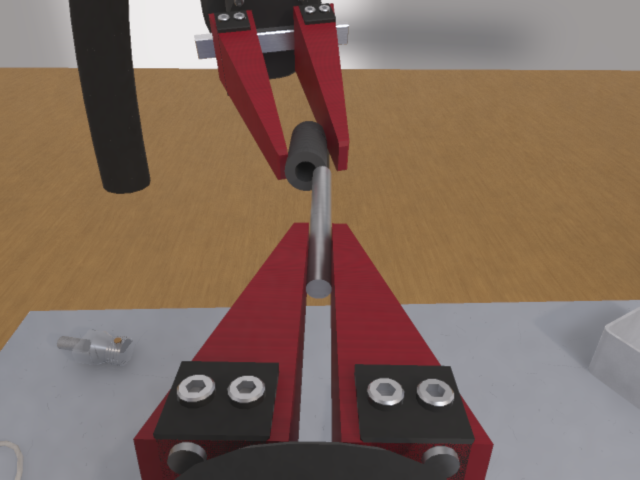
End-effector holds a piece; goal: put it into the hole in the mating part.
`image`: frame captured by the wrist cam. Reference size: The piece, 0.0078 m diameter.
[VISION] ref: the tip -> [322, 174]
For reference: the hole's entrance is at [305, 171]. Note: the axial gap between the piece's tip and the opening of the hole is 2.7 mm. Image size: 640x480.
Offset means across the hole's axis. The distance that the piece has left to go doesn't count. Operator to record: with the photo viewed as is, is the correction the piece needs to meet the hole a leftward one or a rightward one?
Leftward

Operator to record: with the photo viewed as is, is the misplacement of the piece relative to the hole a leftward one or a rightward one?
Rightward

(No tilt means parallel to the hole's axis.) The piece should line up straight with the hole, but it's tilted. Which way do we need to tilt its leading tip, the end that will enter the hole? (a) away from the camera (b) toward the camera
a

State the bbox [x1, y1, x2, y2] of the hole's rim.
[294, 161, 316, 181]

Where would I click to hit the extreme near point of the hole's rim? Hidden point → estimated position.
[306, 161]

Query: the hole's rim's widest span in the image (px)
22 px

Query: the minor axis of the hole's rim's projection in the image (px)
20 px

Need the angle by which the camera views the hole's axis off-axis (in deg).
22.2°

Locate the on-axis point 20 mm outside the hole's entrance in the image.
[303, 191]

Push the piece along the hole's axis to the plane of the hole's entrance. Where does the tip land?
[322, 172]
